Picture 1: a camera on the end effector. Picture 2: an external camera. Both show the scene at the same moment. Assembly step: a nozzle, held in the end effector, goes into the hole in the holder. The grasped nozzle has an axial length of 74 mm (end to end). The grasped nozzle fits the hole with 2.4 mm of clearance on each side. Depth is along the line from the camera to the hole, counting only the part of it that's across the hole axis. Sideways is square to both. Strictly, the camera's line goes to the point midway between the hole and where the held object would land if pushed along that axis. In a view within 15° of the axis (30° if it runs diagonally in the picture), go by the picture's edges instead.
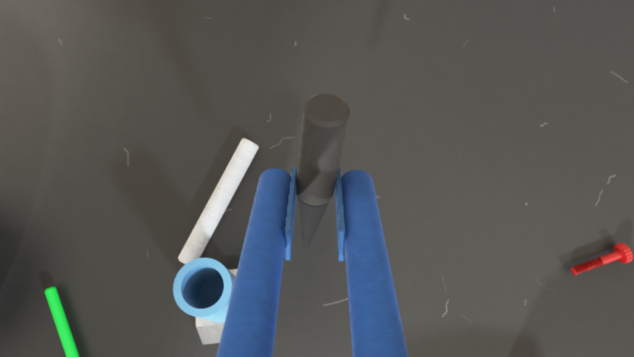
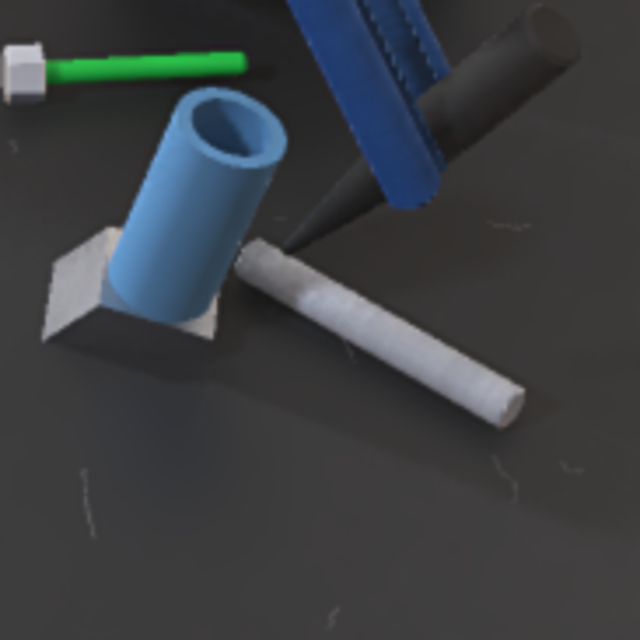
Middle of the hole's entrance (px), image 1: (202, 286)
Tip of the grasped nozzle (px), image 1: (306, 244)
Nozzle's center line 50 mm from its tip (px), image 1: (318, 162)
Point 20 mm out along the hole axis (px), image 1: (190, 280)
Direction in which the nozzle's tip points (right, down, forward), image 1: [-0.09, 0.59, 0.80]
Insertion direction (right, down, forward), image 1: [-0.01, 0.30, 0.95]
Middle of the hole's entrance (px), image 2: (231, 127)
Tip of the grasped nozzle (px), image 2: (285, 251)
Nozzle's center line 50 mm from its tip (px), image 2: (462, 108)
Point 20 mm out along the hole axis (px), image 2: (265, 51)
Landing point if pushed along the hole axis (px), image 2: (270, 283)
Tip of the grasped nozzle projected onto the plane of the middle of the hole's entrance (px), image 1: (306, 248)
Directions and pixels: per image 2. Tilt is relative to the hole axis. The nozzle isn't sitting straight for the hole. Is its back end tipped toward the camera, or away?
Toward
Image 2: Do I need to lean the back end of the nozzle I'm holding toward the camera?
No.
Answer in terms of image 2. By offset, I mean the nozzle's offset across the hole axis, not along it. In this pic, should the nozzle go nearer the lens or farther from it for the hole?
Farther
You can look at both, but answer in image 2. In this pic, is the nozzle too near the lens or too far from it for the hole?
Too near
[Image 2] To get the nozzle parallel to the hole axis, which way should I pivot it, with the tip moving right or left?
Right
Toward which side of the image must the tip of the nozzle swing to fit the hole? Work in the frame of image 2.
Right
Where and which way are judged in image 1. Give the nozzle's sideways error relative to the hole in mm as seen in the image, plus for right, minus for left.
+39.6 mm
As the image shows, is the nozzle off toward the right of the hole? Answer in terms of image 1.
Yes
